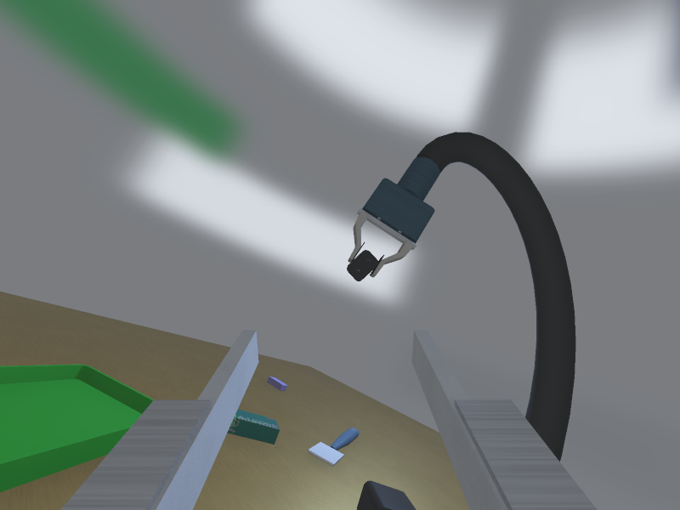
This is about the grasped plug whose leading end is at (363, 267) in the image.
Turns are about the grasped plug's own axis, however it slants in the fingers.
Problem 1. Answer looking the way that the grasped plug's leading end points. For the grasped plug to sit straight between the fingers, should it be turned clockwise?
yes
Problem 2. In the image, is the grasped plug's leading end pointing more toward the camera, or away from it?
toward
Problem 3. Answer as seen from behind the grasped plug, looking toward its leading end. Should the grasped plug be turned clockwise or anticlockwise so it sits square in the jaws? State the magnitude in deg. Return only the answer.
clockwise, 14 degrees
